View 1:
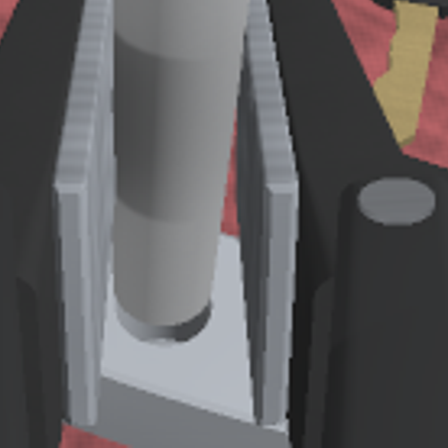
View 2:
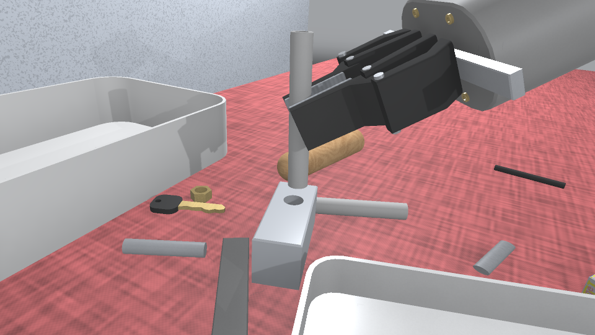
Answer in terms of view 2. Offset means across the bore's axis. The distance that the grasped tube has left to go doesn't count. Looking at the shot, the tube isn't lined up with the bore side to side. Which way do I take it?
Left
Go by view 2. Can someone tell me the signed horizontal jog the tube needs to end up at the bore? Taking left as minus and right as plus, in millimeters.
-2 mm
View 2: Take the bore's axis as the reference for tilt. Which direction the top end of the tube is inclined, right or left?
It is inclined to the left.
